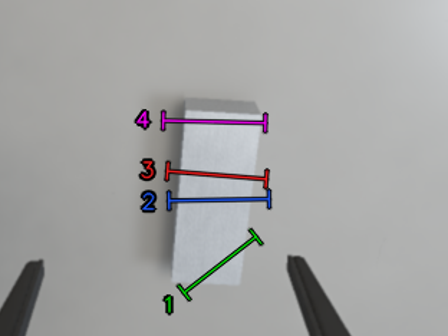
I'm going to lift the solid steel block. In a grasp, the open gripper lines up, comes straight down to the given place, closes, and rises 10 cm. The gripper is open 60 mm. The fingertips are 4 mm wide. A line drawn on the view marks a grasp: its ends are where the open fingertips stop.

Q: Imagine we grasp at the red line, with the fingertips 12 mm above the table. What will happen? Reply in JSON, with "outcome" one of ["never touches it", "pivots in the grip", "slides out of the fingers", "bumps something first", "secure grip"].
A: {"outcome": "secure grip"}
